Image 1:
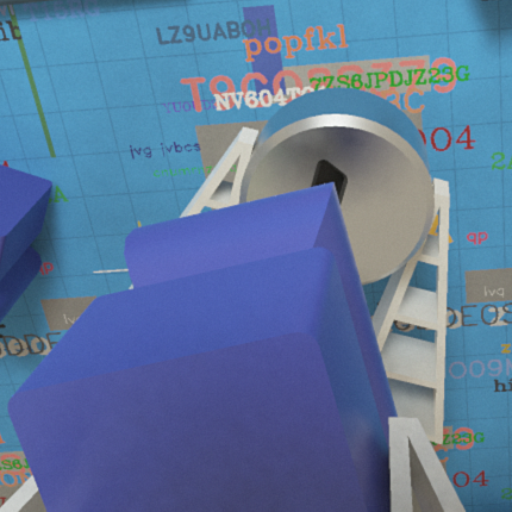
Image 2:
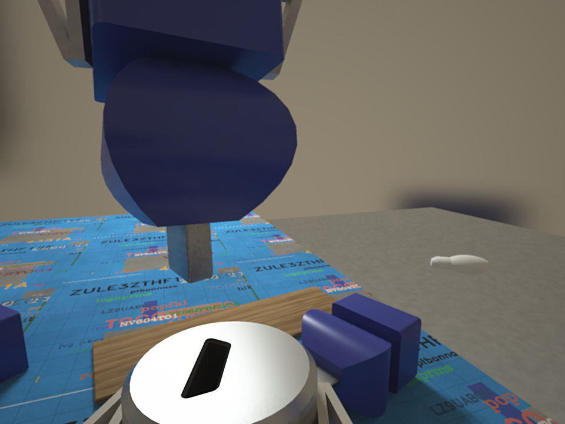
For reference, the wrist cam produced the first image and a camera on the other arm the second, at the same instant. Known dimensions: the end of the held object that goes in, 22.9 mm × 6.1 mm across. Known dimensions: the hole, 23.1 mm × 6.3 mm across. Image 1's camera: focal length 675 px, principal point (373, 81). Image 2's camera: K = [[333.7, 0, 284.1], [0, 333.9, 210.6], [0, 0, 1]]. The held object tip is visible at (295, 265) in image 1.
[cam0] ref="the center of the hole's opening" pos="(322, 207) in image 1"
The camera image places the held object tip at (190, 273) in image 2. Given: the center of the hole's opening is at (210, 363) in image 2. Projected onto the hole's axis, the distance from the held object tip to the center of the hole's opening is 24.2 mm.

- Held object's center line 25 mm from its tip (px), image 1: (275, 332)
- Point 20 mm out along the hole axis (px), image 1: (315, 255)
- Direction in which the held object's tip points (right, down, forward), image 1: [0.02, -0.19, 0.98]
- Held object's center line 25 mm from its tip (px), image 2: (183, 168)
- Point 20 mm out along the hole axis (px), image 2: (207, 288)
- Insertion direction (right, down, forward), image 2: [0.00, 0.99, 0.15]
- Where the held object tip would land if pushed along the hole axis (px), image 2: (194, 365)
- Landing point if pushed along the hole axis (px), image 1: (306, 207)
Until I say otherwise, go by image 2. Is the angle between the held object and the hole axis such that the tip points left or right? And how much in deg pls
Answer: Right, 1.3°
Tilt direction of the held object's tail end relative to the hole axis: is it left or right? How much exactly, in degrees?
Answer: Left, 1.3°
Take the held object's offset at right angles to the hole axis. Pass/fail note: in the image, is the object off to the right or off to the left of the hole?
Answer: Off to the left
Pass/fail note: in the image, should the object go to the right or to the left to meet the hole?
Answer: To the right
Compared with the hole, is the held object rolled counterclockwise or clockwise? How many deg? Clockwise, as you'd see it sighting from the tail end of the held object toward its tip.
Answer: Counterclockwise, 29.7°
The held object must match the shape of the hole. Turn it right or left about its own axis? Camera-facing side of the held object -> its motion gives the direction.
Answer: Left
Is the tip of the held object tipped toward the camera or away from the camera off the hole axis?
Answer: Toward
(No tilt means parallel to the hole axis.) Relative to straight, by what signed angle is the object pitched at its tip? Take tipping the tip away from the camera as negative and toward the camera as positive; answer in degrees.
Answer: +7.8°
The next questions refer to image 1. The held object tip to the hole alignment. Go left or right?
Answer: Right
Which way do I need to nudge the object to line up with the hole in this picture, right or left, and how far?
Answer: Right, 3.8 mm
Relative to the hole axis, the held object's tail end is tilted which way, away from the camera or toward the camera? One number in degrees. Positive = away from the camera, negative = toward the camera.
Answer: -7.5
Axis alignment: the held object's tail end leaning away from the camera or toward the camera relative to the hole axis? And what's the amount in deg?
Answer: Toward, 7.5°
